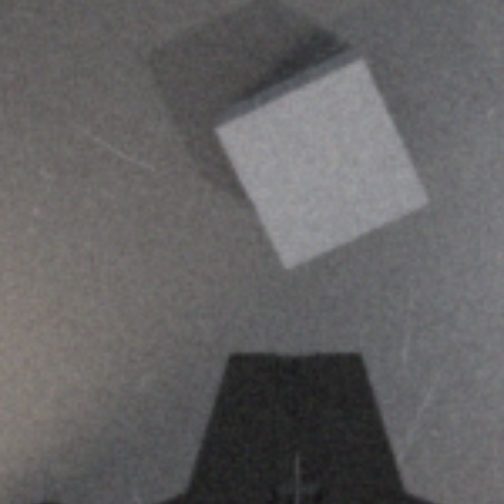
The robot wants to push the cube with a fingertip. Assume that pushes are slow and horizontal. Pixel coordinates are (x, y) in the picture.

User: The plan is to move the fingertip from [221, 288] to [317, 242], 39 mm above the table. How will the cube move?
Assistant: It slides, and turns counterclockwise by about 25° (seen from above).
